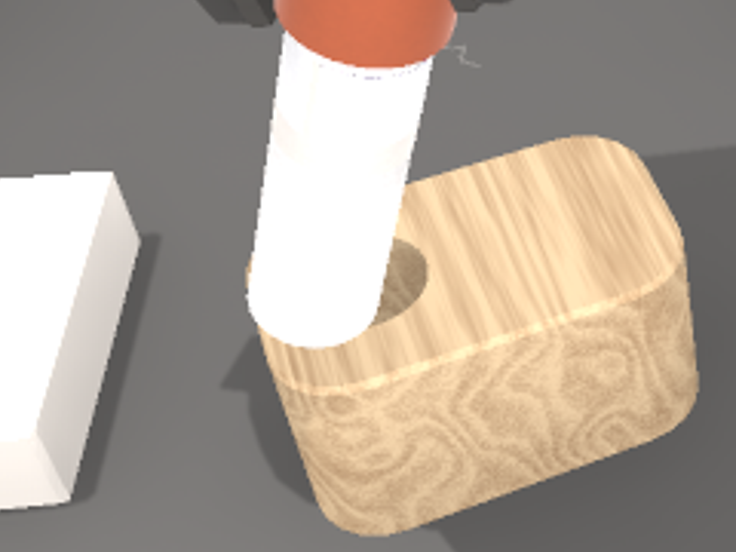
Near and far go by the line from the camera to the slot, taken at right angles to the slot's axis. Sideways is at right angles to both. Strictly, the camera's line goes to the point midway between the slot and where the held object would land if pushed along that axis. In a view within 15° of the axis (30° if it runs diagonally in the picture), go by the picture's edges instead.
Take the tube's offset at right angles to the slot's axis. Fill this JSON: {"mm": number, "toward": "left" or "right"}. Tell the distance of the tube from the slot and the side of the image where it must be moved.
{"mm": 6.1, "toward": "right"}
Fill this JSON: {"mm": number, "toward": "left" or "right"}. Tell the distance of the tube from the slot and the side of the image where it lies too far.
{"mm": 6.1, "toward": "left"}
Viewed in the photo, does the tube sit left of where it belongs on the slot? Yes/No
Yes
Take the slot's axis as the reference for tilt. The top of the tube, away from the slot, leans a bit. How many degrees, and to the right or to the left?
17° to the right
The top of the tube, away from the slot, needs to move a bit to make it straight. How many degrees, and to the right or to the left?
17° to the left
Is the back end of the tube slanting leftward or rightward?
It slants rightward.
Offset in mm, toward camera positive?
10.7 mm
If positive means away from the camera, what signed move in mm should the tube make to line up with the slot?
+10.7 mm
